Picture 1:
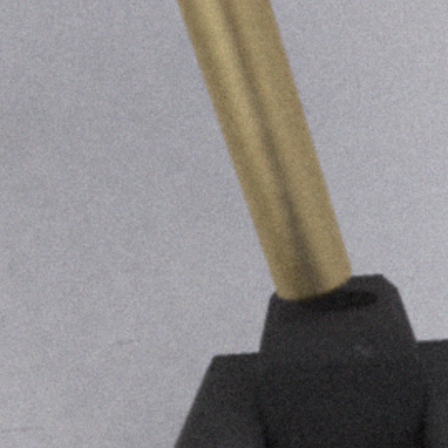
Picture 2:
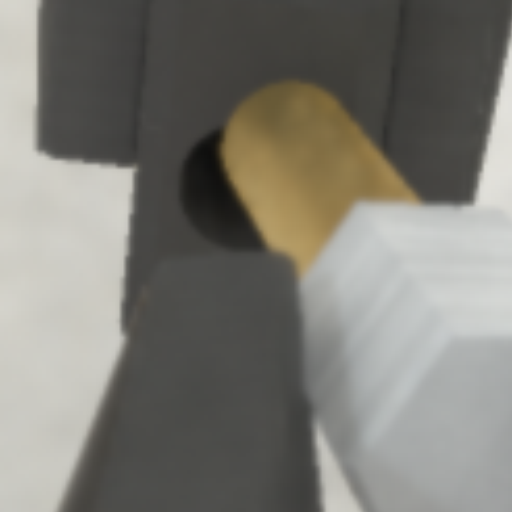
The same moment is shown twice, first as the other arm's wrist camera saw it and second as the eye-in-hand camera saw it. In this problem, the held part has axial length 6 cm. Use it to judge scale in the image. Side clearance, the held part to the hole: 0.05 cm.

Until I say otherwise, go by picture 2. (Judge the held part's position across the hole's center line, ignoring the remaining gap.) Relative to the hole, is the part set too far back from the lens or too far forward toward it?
Too far forward toward the lens, 5.5 mm.
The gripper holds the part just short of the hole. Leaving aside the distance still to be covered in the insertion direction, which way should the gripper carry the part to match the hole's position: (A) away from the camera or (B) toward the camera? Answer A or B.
A
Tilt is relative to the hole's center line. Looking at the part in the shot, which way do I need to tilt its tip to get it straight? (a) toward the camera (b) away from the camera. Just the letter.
a
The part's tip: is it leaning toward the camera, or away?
away
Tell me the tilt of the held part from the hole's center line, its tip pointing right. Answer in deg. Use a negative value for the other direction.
-12.6
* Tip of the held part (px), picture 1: (316, 287)
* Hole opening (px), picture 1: (337, 300)
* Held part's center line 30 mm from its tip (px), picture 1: (239, 50)
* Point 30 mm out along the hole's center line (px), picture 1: (320, 65)
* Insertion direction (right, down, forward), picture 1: [0.08, 0.96, 0.27]
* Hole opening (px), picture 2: (247, 188)
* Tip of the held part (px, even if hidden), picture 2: (285, 142)
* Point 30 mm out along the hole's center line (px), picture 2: (221, 363)
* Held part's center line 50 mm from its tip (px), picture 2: (461, 396)
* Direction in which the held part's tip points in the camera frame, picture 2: [-0.22, -0.26, 0.94]
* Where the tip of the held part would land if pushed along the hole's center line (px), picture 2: (287, 127)
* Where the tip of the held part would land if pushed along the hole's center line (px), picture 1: (318, 313)
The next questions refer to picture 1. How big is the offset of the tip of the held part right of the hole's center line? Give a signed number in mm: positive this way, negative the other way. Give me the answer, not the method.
-2.5
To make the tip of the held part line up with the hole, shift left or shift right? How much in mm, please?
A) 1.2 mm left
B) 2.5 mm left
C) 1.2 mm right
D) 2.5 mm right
D
